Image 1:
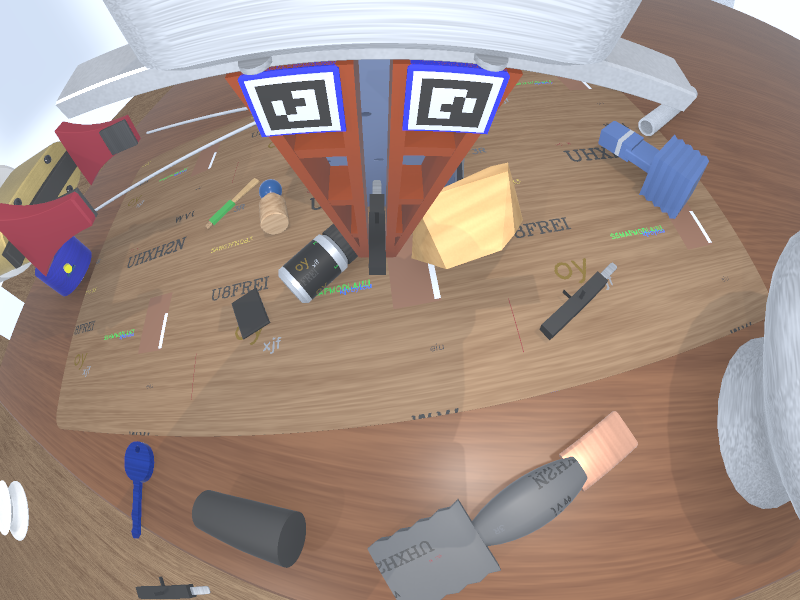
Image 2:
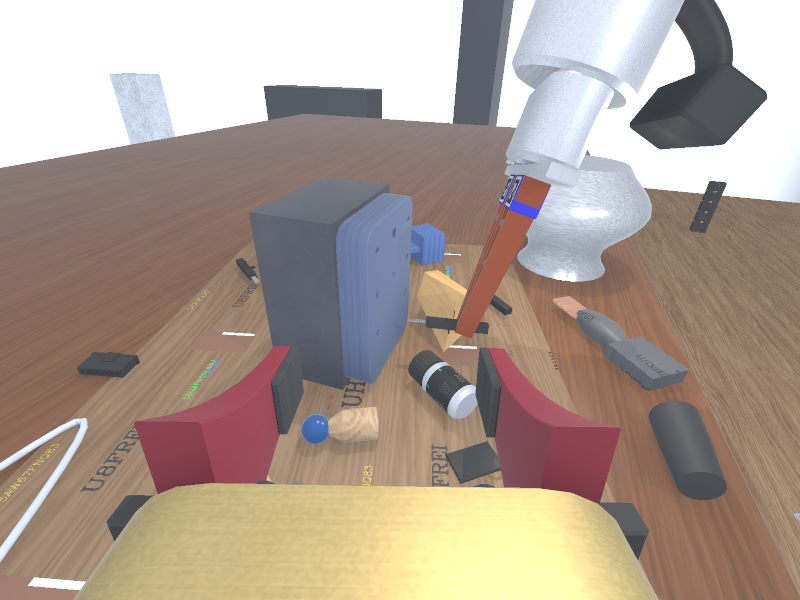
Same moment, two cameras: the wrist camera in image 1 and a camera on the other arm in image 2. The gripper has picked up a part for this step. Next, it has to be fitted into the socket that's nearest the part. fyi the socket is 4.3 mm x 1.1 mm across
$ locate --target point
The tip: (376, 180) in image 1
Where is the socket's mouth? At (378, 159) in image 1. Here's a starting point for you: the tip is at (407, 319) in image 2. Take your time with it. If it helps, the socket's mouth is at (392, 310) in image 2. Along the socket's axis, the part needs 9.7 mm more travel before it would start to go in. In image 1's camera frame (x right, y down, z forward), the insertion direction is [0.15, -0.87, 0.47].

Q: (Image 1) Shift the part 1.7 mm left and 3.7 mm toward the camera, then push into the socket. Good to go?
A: Not yet. Tilt the part's tail end 10° left and 4° away from the camera, pivoting on its tip. Roll it 12° counterclockwise, as seen from its tail end. Then make that move, and slide it straight in.

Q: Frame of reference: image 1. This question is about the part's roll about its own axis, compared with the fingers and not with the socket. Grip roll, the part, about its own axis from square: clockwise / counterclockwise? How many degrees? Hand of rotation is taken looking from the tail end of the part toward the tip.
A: Unclear from this view: somewhere between 10° clockwise and 28° counterclockwise. A closer look or another angle would help.
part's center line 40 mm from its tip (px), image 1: (377, 252)
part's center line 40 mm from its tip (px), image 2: (473, 326)
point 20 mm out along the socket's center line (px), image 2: (424, 317)
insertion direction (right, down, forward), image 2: [-0.95, -0.18, 0.26]
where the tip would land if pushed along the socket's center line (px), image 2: (392, 316)
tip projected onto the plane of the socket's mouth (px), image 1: (380, 166)

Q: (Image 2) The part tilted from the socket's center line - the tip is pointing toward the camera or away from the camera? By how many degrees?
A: toward, 9°

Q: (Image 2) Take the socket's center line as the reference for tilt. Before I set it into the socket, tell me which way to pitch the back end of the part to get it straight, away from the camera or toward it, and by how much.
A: Toward the camera by 9°

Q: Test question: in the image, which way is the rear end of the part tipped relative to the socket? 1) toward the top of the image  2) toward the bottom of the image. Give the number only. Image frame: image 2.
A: 1

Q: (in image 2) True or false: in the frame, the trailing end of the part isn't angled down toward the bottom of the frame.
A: True

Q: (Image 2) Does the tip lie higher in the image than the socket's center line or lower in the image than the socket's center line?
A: lower

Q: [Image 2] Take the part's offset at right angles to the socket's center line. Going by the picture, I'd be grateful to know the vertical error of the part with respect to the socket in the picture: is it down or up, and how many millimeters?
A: Down, 3.3 mm
